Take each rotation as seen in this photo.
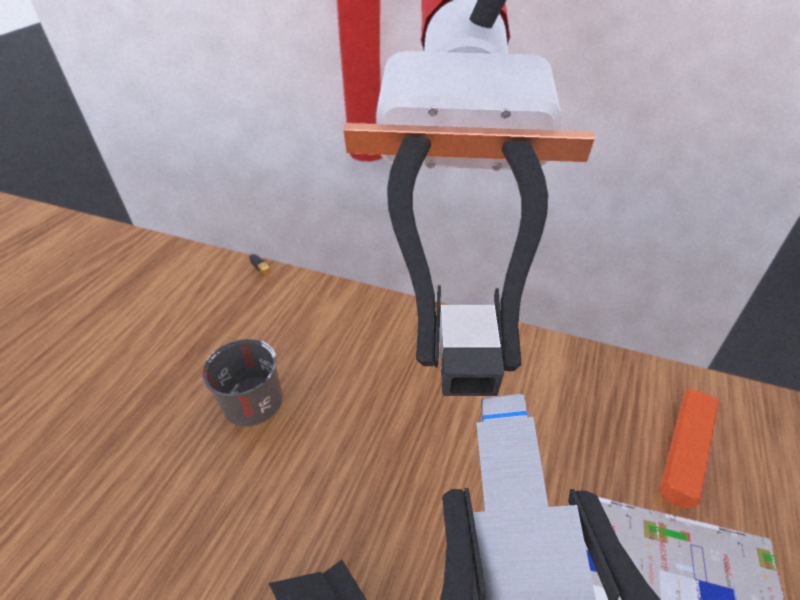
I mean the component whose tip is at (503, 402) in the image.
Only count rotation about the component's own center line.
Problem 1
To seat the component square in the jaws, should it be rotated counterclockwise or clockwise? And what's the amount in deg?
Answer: 15° clockwise
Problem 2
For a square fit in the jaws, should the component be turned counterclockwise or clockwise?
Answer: Clockwise
